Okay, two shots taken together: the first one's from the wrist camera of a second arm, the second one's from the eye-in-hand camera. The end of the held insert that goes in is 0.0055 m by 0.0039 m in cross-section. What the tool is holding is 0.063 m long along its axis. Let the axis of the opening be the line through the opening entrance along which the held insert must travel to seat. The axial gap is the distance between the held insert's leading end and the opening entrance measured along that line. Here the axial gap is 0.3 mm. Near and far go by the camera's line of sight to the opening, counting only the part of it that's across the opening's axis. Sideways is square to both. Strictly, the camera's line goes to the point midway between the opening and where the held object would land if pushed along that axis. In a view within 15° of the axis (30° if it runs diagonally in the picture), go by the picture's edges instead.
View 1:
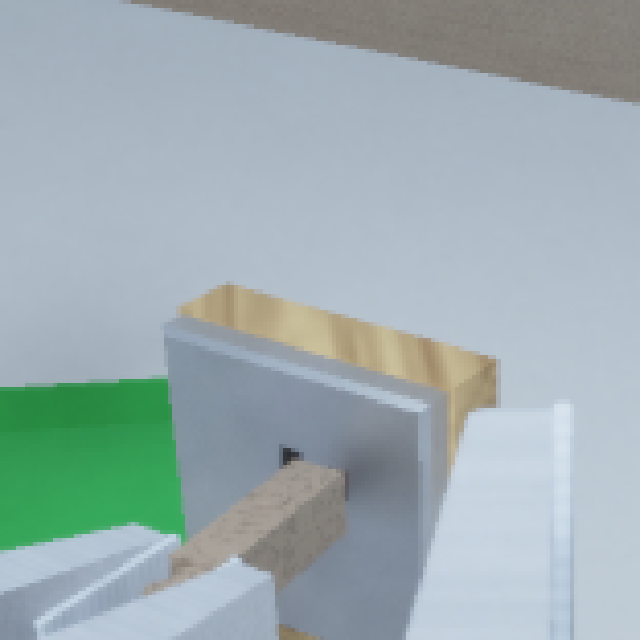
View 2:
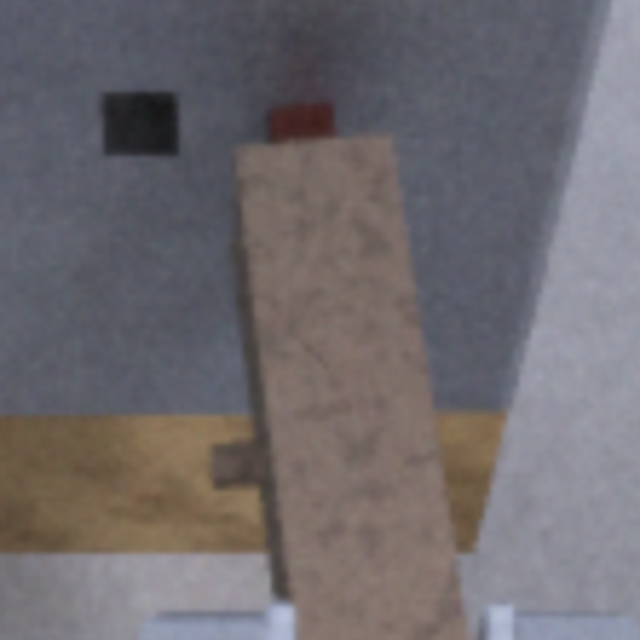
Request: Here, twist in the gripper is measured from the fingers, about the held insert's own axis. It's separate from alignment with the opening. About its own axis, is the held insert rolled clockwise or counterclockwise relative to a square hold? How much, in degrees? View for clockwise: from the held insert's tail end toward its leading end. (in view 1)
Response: 0.0°
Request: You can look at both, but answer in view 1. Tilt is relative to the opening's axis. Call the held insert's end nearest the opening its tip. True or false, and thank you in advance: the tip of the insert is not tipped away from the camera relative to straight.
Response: False
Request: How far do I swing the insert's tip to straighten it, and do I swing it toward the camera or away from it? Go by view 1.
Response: 4.1°, toward the camera
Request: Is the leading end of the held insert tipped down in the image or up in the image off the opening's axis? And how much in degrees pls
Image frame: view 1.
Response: Up, 3.8°
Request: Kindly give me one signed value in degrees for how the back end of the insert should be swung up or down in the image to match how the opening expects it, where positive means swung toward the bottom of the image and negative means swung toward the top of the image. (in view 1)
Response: -3.8°
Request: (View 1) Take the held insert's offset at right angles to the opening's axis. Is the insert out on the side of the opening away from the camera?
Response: No
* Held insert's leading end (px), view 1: x=337, y=482
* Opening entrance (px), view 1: x=291, y=465
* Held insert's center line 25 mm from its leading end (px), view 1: x=252, y=552
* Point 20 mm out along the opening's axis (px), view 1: x=213, y=515
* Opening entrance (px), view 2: x=140, y=125
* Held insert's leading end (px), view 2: x=298, y=131
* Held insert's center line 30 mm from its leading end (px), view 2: x=358, y=562
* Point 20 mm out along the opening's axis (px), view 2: x=137, y=405
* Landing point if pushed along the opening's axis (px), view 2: x=298, y=126
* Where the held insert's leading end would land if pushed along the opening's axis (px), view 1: x=338, y=481
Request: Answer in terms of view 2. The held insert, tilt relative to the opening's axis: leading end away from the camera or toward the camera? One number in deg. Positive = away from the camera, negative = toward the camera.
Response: -0.2
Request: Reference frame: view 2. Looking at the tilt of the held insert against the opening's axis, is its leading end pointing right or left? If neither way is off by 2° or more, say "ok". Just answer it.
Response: Left
